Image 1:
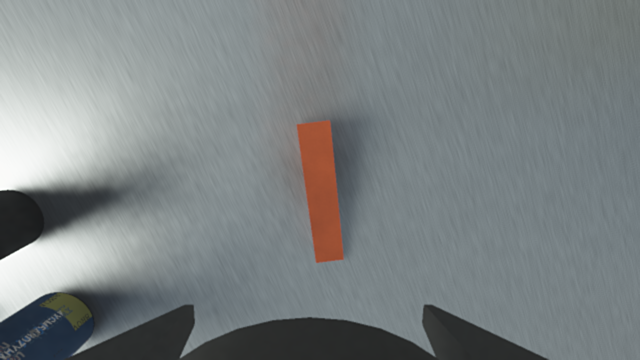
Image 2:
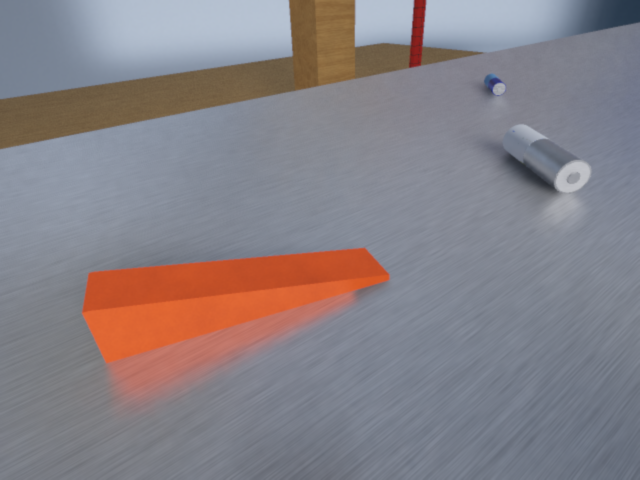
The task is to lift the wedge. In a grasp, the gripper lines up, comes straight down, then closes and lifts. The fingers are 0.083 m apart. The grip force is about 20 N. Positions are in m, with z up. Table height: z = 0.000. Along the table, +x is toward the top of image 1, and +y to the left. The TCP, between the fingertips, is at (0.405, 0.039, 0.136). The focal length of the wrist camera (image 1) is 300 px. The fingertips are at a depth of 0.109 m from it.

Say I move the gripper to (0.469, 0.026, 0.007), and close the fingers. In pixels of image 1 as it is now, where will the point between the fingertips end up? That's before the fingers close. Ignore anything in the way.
(328, 130)

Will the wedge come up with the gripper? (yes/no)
yes
